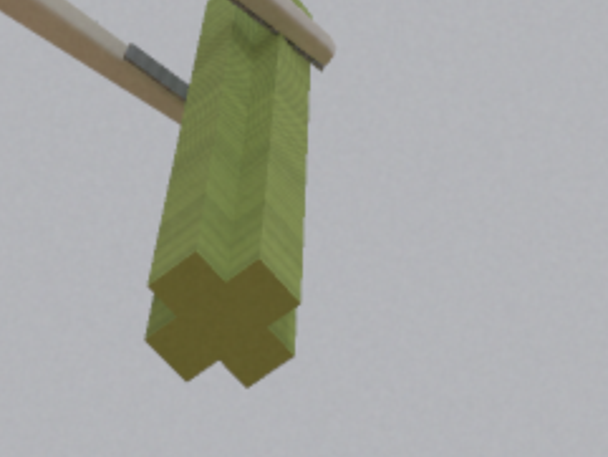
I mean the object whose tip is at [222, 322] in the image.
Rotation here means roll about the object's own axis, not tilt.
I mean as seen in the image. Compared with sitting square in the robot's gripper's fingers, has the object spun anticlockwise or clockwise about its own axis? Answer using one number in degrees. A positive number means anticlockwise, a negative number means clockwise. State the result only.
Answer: -14.6
